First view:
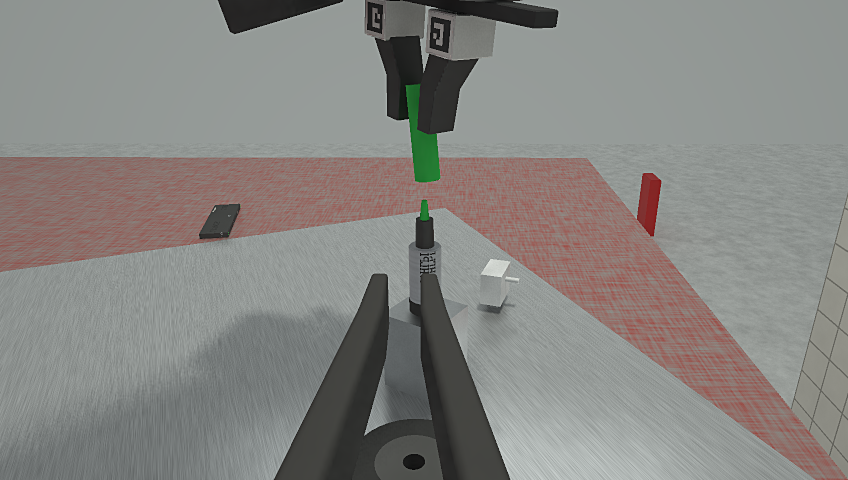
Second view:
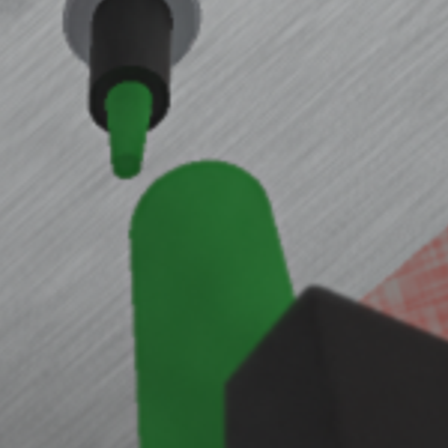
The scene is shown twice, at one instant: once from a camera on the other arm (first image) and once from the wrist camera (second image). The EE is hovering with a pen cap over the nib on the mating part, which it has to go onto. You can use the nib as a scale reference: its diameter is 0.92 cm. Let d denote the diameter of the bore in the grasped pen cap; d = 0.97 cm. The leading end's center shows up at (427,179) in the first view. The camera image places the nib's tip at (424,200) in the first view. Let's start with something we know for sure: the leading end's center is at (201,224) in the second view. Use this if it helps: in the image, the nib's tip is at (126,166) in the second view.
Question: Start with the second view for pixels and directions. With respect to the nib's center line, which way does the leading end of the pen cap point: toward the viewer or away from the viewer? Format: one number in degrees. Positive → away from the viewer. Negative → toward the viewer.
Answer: 6
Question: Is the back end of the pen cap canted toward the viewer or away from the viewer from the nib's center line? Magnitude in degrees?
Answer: 6° toward
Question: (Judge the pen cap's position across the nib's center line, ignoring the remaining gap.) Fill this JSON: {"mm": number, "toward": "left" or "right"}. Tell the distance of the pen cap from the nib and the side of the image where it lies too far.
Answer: {"mm": 6, "toward": "right"}
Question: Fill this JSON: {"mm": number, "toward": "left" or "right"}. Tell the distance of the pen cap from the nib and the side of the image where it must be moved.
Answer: {"mm": 6, "toward": "left"}
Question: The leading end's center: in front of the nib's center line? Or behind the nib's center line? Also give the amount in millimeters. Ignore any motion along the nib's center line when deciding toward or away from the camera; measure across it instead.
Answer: 1 mm in front
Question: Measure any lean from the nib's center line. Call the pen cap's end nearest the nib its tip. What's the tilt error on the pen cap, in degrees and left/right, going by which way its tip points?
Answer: 3° left
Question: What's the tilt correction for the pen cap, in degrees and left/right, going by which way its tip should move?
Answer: 3° right
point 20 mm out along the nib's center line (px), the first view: (423,158)
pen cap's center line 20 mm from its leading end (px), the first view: (423,137)
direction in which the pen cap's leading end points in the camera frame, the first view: [0.09, 0.95, 0.28]
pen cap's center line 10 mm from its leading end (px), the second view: (215,316)
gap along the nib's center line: 8 mm
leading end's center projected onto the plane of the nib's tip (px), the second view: (197,155)
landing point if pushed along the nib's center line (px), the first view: (427,196)
